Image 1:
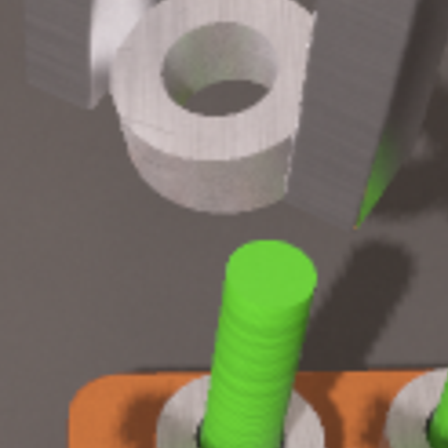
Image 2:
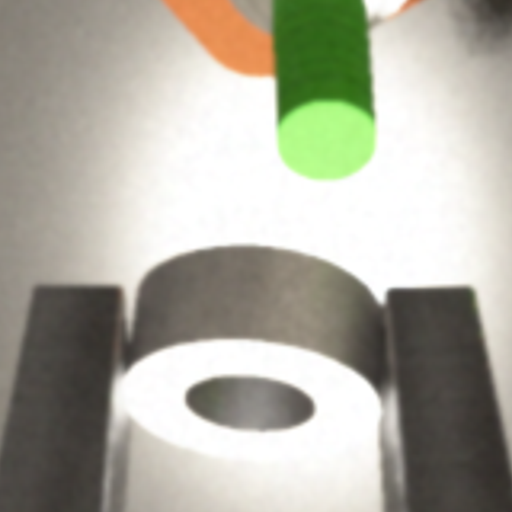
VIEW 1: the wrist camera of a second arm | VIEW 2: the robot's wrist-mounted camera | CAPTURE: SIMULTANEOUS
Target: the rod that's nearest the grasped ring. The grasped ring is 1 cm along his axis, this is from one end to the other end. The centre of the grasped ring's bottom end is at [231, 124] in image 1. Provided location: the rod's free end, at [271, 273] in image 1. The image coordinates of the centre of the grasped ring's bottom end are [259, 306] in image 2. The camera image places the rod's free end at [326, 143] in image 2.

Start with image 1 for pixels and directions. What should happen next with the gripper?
Tilt the grasped ring's rear end 10 degrees right and 13 degrees away from the camera, pivoting on its leading end. Shift the grasped ring 7.3 mm right and 0.9 mm toward the camera. Then guide it straight on.
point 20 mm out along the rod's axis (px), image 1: [292, 156]
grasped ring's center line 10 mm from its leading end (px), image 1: [220, 70]
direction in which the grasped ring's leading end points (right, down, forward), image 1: [0.24, 0.50, 0.83]
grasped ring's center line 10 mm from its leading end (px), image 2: [250, 399]
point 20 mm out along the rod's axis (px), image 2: [333, 274]
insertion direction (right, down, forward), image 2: [0.00, -0.67, 0.74]
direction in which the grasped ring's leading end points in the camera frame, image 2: [0.08, -0.85, 0.52]
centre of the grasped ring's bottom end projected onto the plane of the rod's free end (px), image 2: [258, 158]
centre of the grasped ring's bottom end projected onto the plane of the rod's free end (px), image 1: [213, 258]
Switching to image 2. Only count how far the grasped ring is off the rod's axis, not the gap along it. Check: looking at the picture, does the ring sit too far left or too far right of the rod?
Too far left
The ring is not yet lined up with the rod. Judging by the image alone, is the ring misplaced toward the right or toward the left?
Toward the left
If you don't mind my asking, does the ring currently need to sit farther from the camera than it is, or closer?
closer
